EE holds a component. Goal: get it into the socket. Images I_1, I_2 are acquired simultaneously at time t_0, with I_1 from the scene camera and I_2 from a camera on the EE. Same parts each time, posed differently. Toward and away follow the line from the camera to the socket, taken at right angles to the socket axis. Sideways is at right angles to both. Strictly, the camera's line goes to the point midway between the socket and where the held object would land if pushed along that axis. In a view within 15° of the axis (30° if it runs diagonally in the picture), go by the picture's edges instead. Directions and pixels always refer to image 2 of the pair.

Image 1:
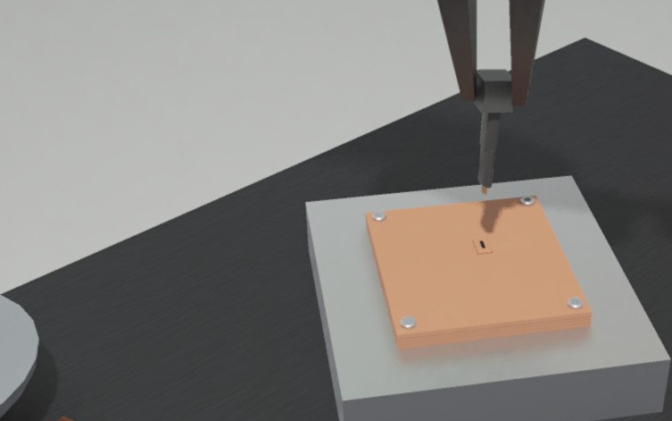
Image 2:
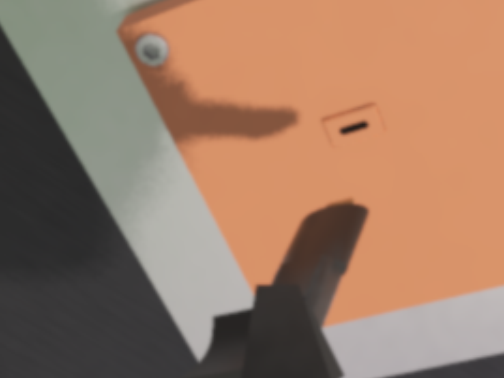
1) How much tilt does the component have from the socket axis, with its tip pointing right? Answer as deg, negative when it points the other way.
10
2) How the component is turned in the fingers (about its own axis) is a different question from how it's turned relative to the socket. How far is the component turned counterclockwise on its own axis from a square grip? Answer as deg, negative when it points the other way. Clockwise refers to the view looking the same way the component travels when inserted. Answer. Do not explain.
28
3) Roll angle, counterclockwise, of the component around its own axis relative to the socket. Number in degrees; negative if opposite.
3
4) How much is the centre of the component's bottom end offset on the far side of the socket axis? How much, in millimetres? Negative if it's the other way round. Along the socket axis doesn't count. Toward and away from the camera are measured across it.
0
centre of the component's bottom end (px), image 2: [340, 202]
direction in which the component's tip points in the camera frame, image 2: [0.32, -0.53, 0.78]

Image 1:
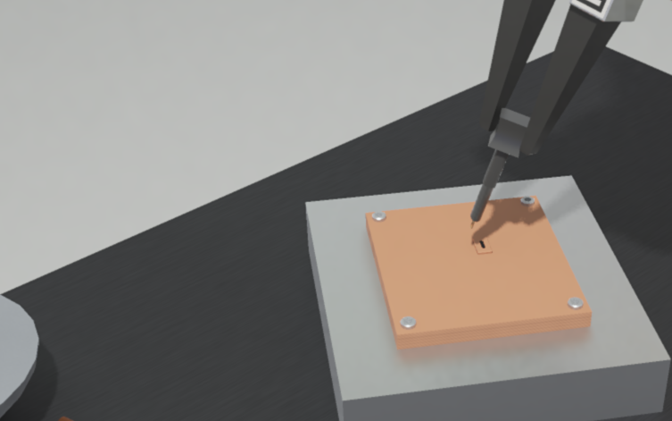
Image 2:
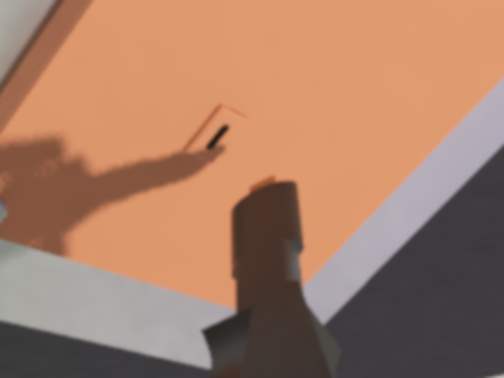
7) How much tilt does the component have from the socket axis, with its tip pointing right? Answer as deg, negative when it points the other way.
15
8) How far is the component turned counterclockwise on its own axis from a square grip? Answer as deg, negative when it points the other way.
32
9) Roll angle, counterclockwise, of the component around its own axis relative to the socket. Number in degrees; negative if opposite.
-20
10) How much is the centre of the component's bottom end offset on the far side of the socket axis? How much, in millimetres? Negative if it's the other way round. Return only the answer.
4
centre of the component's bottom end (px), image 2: [262, 182]
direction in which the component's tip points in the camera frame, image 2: [0.00, -0.60, 0.80]

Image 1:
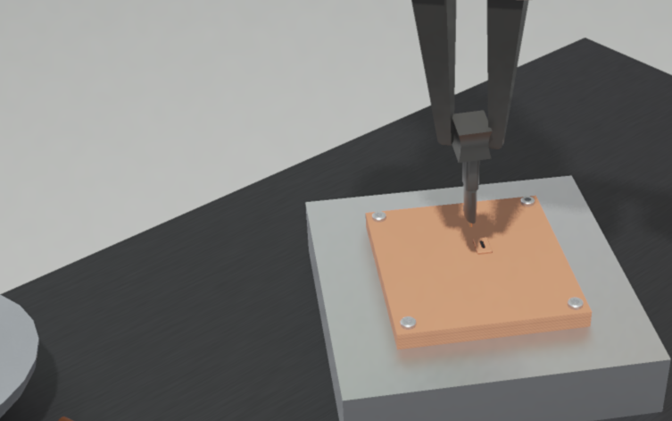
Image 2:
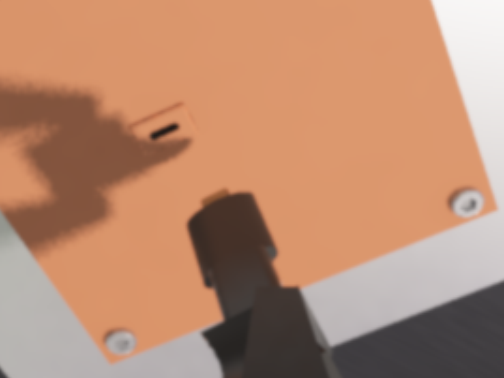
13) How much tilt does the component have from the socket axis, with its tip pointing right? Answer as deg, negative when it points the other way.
-6
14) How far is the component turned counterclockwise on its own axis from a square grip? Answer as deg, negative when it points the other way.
24
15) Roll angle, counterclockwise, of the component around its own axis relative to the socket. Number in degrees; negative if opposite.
1
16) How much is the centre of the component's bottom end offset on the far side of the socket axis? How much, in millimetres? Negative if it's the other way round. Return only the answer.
5
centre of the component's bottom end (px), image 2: [214, 195]
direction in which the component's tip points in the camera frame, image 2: [-0.20, -0.55, 0.81]

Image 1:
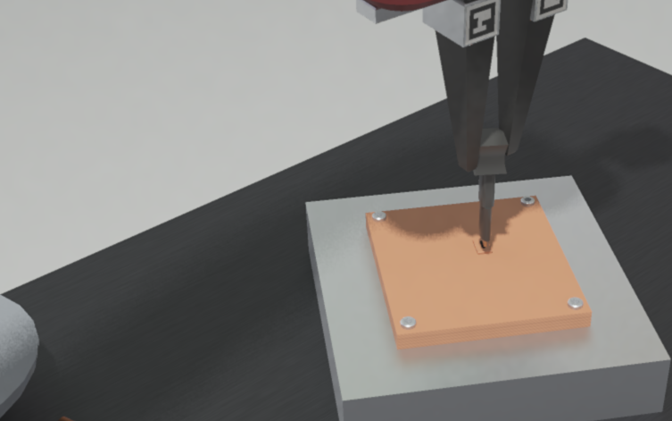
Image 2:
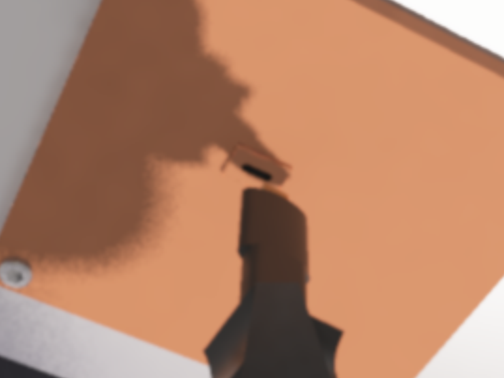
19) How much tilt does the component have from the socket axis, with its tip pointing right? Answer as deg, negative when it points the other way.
1
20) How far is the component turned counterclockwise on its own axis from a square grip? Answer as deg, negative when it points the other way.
-30
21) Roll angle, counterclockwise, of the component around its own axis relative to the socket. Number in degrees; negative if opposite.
-3
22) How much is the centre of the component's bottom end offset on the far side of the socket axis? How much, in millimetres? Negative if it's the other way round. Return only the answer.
2
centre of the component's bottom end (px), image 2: [274, 190]
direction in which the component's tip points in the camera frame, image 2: [0.05, -0.57, 0.82]

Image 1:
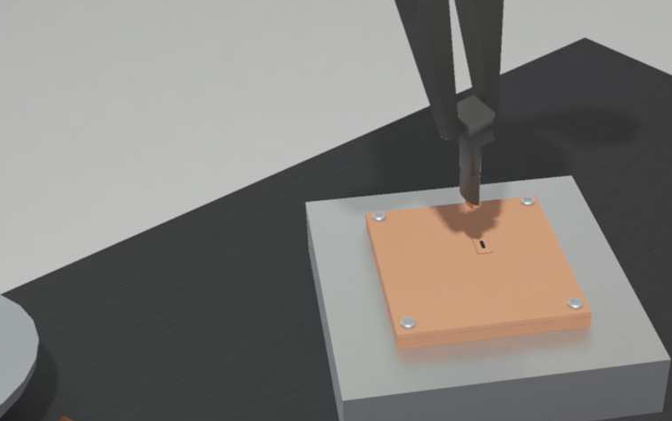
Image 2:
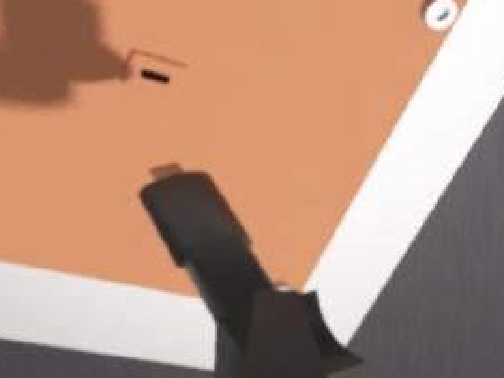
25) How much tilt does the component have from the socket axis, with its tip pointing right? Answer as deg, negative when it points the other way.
-6
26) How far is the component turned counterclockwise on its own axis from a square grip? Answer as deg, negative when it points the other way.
0
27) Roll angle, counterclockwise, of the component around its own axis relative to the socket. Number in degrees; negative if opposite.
25
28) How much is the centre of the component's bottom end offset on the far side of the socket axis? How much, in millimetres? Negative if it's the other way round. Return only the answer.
5
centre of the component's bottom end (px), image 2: [163, 166]
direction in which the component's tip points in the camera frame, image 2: [-0.40, -0.64, 0.66]

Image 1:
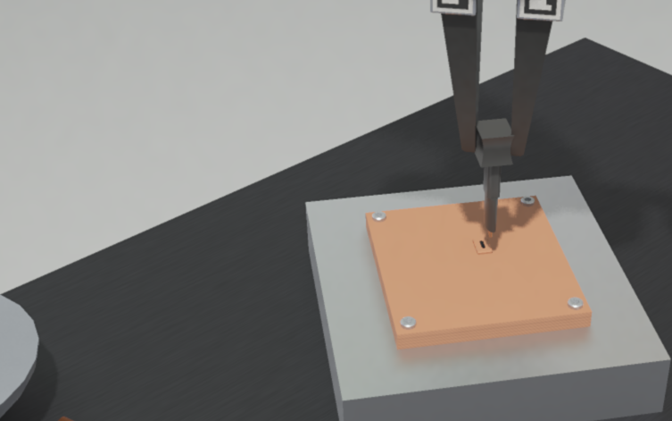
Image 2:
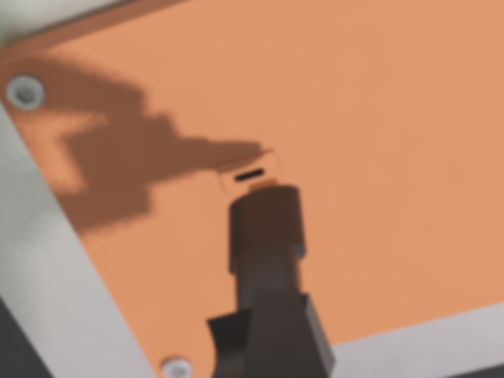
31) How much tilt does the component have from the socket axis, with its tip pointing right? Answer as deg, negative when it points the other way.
0
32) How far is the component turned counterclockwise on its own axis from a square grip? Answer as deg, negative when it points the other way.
20
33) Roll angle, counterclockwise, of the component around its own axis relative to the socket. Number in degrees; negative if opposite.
0
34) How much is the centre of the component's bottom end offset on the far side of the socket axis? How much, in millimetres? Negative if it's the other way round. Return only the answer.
-3
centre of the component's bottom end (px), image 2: [262, 183]
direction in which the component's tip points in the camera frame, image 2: [0.00, -0.60, 0.80]
